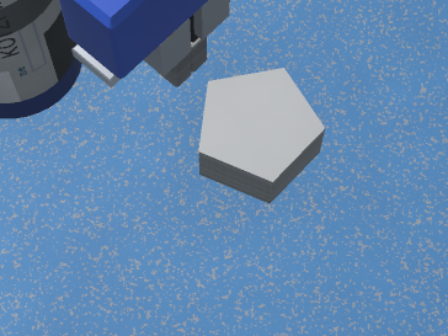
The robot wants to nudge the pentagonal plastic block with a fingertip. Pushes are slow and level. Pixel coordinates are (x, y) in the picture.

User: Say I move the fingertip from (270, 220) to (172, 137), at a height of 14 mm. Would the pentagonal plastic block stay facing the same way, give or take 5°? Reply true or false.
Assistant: false
